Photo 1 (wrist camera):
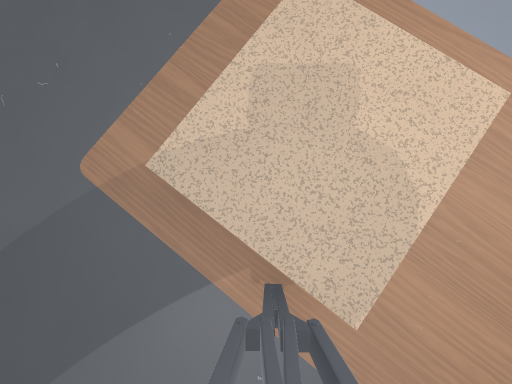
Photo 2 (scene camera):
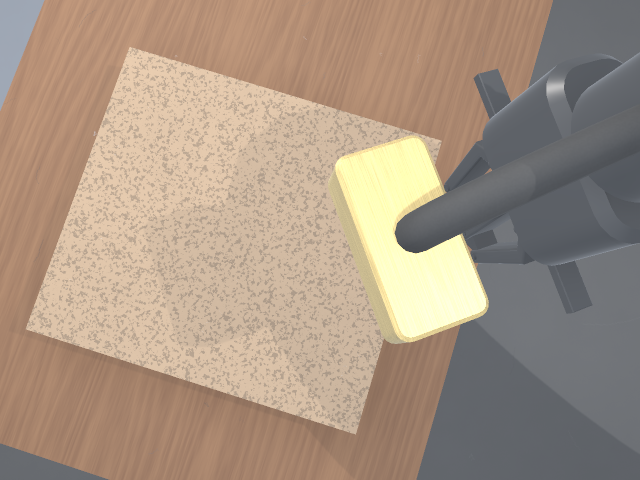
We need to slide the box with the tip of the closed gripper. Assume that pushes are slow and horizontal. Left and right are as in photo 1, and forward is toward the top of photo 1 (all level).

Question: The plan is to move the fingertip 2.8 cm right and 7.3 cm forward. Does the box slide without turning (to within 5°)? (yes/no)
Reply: yes

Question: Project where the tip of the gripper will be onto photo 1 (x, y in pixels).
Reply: [304, 202]
